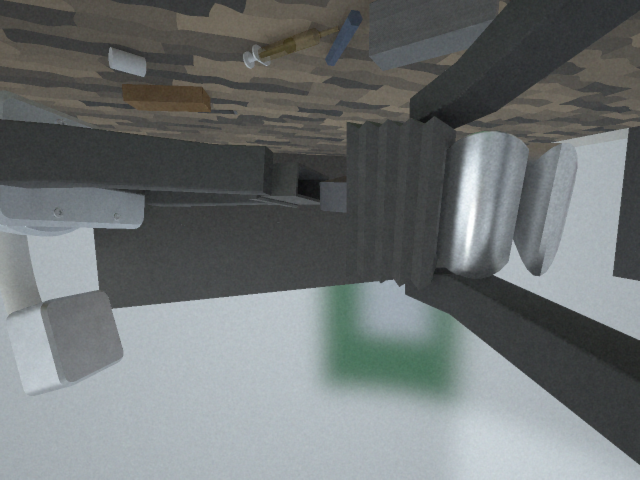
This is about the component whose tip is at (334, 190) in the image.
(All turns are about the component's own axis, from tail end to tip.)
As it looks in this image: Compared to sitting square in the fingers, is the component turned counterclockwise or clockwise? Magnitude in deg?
16.6 degrees counterclockwise

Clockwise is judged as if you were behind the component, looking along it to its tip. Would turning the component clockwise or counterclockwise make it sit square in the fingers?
Clockwise

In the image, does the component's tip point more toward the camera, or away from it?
Away
